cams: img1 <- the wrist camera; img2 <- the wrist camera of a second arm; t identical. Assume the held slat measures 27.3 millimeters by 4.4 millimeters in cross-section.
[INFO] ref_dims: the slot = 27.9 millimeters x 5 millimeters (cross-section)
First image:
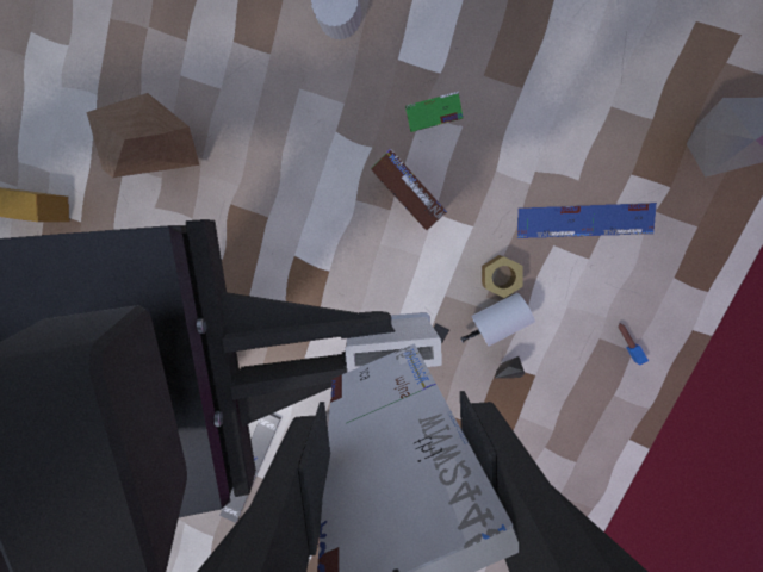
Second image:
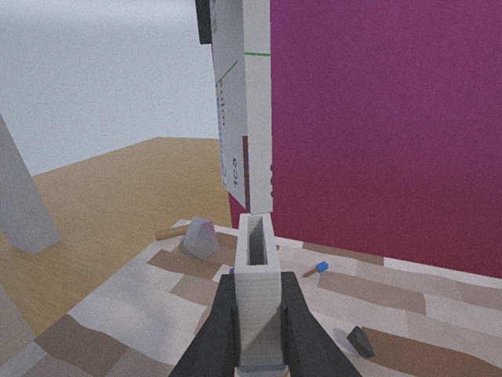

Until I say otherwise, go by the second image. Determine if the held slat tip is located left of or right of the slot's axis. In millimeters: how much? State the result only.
Left, 3.1 mm
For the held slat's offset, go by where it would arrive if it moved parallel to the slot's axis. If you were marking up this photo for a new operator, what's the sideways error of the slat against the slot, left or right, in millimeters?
Left, 3.1 mm
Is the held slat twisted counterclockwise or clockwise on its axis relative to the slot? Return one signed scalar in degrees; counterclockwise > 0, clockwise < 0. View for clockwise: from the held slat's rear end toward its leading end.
18.1
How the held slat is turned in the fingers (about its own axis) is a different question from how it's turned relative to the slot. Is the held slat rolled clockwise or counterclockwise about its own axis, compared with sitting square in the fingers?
Counterclockwise
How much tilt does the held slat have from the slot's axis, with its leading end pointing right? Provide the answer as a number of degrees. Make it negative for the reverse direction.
-0.7
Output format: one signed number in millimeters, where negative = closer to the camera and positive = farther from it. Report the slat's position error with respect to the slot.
-6.5
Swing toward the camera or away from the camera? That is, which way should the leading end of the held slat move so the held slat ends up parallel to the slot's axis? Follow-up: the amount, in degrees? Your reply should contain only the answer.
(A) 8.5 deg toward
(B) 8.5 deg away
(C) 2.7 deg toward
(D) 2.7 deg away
D
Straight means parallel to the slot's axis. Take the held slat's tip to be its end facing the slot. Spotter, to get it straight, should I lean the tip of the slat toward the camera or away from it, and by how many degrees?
Away from the camera, 2.7°
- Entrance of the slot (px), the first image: (394, 356)
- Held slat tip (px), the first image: (376, 367)
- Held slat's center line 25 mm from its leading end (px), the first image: (384, 410)
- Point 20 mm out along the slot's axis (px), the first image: (400, 382)
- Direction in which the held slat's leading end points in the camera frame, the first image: [-0.10, -0.19, 0.98]
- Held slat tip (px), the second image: (241, 195)
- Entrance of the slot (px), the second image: (255, 235)
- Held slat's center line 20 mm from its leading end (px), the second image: (237, 108)
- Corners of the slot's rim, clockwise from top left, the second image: (247, 216), (262, 215), (268, 264), (246, 265)
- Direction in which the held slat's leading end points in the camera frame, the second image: [0.04, 0.97, 0.24]
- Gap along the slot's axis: 14.4 mm
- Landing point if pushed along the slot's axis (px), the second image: (245, 248)
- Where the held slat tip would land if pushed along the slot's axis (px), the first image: (374, 350)
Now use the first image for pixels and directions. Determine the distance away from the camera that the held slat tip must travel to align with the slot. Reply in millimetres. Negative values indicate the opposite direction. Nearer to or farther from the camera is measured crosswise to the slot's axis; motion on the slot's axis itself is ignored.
3.4
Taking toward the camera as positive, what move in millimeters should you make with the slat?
-3.4 mm
